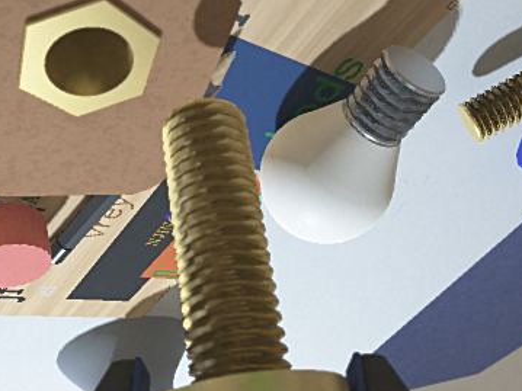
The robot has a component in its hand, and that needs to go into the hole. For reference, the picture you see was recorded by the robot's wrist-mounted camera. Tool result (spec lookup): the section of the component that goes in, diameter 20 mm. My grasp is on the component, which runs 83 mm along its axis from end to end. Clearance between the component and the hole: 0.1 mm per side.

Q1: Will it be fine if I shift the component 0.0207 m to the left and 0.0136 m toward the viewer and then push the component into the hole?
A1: No. Tilt the component's rear end 10 degrees to the right and 3 degrees toward the viewer, pivoting on its tip. Then make that move, and push it straight in.
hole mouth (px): x=89, y=63
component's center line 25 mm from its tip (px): x=217, y=216
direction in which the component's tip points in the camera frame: [-0.13, -0.87, 0.48]
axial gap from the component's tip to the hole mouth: 0.0152 m
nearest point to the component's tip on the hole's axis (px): x=102, y=111
